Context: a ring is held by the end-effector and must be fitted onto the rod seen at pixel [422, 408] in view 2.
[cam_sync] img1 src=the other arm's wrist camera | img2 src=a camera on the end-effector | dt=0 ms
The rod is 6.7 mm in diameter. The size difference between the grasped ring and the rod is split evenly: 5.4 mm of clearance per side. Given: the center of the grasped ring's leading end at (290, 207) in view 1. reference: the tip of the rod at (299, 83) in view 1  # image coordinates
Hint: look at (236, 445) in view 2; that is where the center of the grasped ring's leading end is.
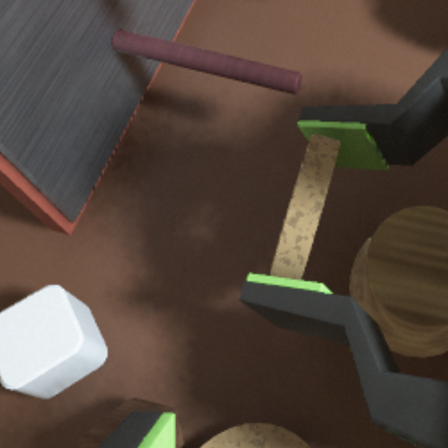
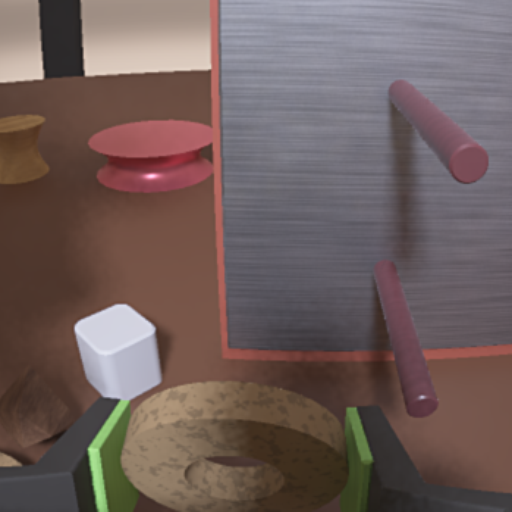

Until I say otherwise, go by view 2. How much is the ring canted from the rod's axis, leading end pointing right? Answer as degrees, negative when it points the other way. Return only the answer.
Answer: -1
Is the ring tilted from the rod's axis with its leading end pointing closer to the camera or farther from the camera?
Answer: Closer
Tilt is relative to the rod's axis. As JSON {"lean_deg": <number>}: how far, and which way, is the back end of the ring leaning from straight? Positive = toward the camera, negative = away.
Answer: {"lean_deg": -8}
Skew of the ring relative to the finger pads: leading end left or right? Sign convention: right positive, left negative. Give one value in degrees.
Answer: 0
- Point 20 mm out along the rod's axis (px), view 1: (366, 100)
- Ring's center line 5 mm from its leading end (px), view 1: (309, 213)
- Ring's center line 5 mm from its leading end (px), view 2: (234, 467)
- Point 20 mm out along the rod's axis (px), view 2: (442, 486)
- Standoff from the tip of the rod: 9.4 mm
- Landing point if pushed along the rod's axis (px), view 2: (241, 409)
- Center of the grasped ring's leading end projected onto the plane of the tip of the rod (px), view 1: (255, 198)
